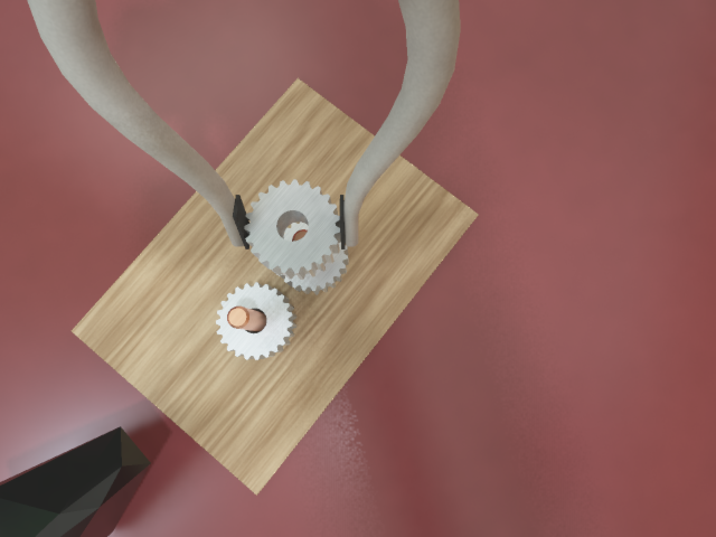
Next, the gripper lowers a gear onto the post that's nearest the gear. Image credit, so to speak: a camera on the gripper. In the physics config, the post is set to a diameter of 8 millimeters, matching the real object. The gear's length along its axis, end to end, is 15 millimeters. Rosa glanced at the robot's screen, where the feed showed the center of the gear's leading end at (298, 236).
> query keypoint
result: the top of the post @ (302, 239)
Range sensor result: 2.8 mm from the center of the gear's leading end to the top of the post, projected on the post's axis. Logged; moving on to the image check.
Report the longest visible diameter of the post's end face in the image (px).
17 px
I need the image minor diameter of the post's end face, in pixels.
17 px
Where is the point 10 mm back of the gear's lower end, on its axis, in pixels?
(294, 229)
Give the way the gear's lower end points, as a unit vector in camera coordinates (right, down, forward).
[0.00, 0.16, 0.99]
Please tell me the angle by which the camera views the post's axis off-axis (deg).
14 degrees
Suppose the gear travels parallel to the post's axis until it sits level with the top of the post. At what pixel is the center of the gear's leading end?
(299, 237)
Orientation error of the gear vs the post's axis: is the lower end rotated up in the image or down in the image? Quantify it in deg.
0 degrees
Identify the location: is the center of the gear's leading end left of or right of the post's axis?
left
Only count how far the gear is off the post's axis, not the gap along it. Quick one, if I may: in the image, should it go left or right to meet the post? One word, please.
right
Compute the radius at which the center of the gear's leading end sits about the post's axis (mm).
1.4 mm
